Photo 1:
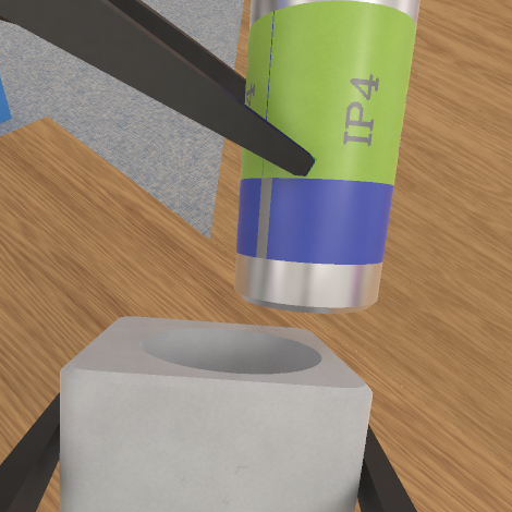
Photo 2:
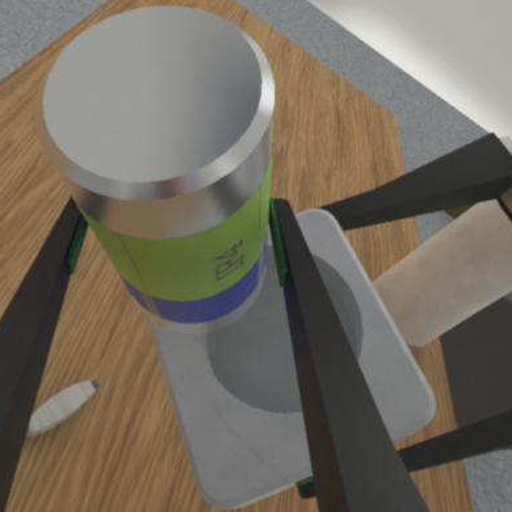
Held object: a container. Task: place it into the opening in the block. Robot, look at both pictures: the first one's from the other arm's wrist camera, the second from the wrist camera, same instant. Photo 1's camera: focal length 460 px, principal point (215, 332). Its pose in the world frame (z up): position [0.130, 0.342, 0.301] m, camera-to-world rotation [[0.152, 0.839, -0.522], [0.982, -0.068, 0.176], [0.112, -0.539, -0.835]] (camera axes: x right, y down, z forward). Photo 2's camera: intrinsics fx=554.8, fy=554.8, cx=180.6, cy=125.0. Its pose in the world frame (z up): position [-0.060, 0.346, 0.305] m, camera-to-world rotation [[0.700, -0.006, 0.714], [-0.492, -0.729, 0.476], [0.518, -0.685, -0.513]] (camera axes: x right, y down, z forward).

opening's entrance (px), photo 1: (230, 347)
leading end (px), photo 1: (303, 299)
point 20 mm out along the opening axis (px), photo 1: (237, 269)
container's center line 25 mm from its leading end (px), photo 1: (312, 209)
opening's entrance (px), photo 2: (277, 322)
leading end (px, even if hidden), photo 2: (195, 263)
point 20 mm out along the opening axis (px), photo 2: (275, 301)
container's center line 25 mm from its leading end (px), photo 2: (186, 228)
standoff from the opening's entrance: 11.9 mm
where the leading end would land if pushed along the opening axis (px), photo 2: (201, 277)
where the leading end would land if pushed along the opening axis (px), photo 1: (298, 339)
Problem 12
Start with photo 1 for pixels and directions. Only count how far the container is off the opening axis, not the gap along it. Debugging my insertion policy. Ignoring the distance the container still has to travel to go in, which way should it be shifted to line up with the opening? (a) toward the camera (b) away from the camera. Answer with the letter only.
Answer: a
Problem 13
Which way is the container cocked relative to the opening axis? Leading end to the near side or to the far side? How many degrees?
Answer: 4° to the far side
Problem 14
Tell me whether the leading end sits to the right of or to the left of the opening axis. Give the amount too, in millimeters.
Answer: 18.3 mm right
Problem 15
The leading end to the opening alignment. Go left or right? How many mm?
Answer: 18.3 mm left
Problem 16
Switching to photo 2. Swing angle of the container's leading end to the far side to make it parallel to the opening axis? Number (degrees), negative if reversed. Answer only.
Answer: -1
